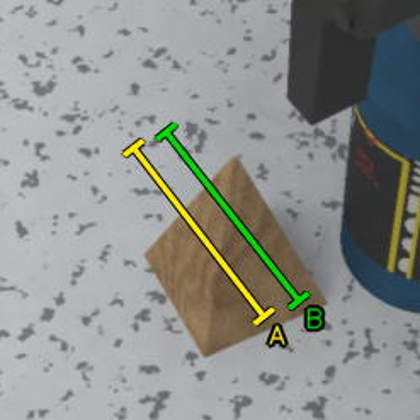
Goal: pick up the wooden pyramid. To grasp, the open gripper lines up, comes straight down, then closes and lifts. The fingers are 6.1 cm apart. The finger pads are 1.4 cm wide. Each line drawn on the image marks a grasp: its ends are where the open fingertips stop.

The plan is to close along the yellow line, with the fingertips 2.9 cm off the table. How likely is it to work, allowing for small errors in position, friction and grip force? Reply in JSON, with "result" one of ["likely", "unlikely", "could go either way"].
{"result": "likely"}
